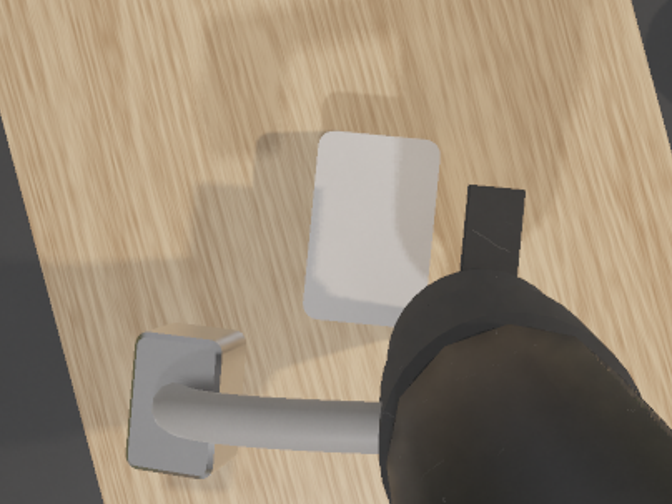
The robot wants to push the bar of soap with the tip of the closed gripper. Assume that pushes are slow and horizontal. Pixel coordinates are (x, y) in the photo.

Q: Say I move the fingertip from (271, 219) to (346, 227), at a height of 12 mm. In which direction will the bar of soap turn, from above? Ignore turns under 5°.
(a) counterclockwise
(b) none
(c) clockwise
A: b
